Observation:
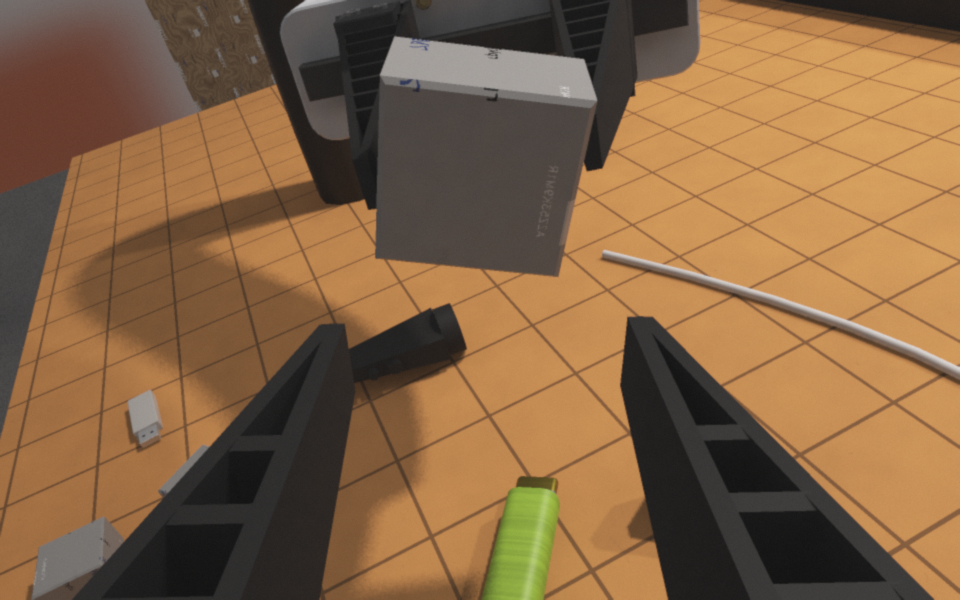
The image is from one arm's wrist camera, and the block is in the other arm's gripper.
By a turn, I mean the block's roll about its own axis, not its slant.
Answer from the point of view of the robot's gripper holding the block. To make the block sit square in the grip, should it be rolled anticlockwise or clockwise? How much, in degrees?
18° clockwise

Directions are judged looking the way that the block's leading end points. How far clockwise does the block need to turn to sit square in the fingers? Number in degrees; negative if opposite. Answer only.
18

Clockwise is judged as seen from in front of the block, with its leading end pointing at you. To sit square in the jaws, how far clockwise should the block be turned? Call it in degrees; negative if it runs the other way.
-18

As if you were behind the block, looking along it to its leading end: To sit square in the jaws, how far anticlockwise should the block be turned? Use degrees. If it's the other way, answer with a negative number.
-18
